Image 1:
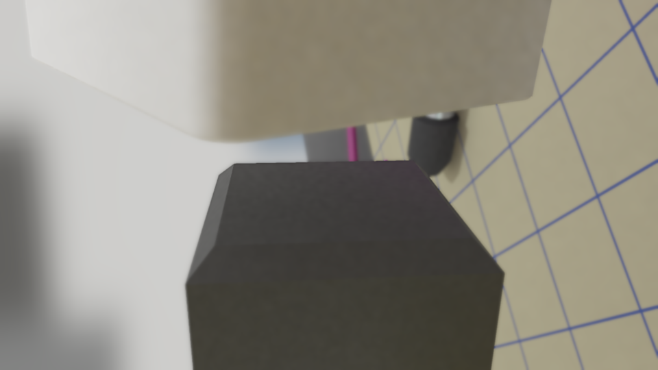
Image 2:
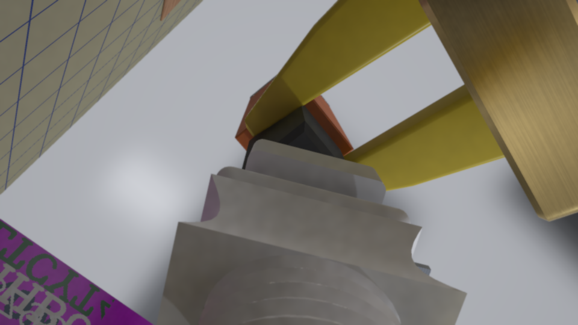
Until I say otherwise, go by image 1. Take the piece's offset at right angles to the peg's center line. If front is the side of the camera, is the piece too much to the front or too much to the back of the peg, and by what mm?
Too much to the back, 3 mm.
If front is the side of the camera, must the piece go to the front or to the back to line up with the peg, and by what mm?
To the front, 3 mm.
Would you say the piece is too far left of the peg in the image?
Yes
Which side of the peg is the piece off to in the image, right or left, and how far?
Left, 5 mm
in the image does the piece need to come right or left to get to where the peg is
right
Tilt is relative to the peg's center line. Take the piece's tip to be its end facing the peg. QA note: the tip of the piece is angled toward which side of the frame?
Left
